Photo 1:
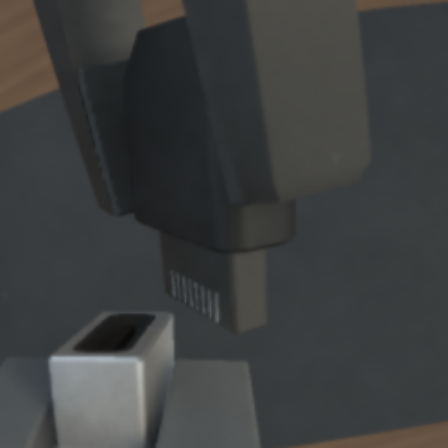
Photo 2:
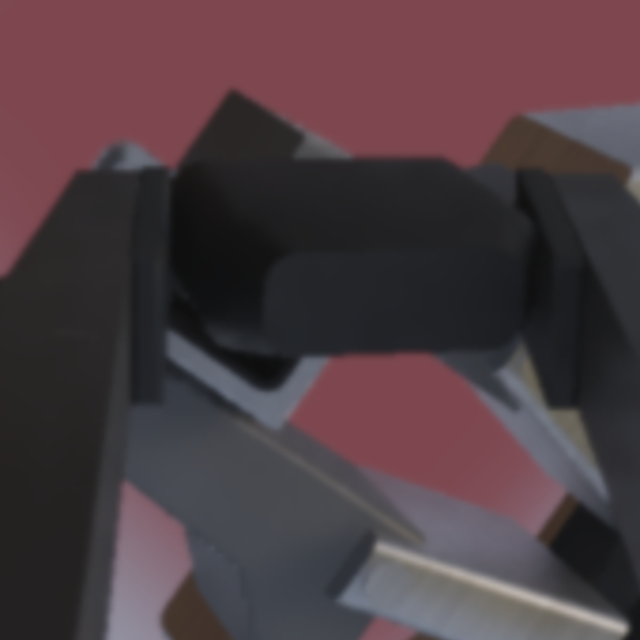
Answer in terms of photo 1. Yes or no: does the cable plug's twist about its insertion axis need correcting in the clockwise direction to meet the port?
Yes
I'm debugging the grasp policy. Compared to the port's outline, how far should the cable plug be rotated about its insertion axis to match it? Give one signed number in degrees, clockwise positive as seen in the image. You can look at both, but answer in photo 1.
35°
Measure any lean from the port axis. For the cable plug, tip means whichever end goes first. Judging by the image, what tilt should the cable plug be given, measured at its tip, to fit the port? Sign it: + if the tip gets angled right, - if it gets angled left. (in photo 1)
-5°
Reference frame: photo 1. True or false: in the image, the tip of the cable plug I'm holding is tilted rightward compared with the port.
True
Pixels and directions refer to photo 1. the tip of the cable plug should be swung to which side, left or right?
left
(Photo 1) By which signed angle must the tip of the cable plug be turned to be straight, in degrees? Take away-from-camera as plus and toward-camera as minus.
-10°
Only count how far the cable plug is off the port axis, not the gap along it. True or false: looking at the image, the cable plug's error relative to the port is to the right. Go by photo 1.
True
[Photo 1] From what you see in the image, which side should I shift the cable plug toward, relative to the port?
The left
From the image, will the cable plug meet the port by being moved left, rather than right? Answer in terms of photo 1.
Yes
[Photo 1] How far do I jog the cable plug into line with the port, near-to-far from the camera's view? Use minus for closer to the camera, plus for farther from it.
+2.0 mm
